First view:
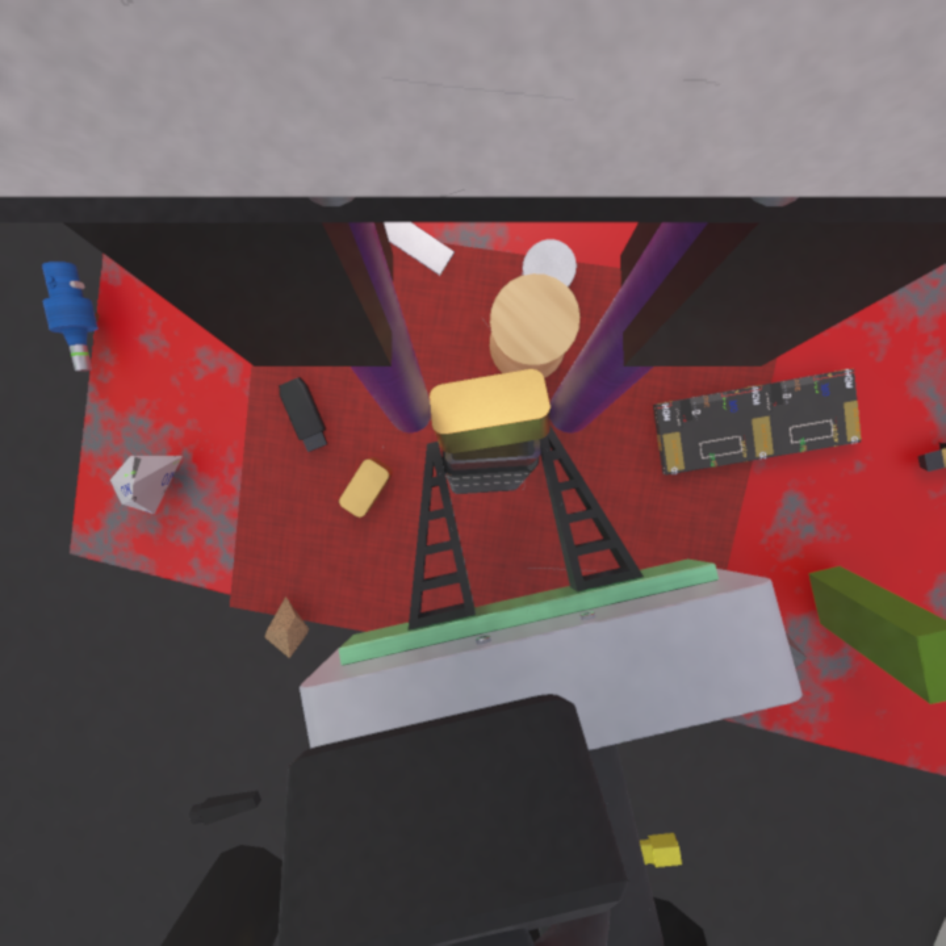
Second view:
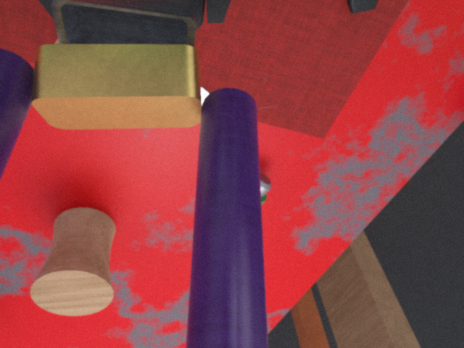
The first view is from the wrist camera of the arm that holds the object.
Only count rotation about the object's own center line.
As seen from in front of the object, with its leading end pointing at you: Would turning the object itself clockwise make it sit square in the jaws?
No
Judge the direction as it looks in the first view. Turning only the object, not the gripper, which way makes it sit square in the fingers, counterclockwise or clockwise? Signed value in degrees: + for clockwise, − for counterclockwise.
6
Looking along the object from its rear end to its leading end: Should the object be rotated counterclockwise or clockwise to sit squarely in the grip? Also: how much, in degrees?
6° clockwise
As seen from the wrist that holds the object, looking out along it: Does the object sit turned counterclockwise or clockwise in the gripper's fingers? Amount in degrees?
6° counterclockwise
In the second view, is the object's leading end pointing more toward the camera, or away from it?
Away
